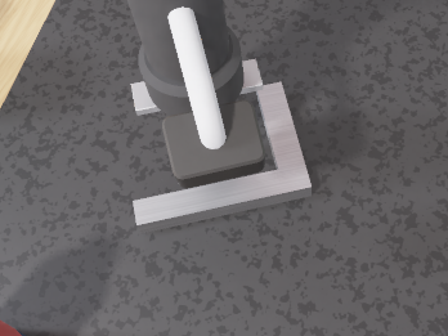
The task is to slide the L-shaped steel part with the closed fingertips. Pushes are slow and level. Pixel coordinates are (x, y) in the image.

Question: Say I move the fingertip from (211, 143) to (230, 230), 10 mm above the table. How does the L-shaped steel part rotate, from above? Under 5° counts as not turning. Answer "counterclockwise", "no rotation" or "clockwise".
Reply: counterclockwise
